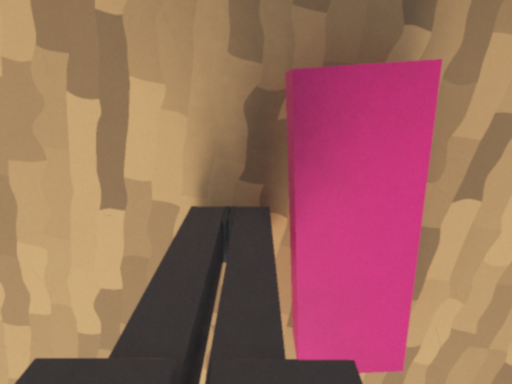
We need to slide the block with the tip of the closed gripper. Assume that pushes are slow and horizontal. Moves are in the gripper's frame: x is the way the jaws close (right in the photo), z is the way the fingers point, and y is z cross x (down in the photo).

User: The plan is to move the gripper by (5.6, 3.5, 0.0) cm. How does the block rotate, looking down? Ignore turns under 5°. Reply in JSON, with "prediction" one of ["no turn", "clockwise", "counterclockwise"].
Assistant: {"prediction": "counterclockwise"}
